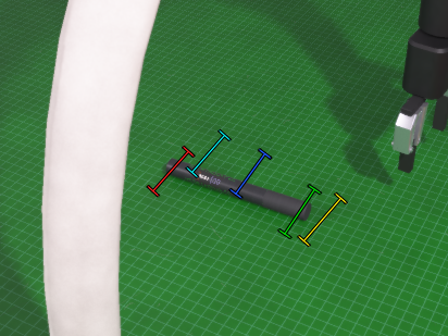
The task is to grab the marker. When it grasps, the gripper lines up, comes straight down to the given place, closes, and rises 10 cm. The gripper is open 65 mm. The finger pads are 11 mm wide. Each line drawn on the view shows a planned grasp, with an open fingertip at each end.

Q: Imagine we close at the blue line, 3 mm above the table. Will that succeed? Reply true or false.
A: false
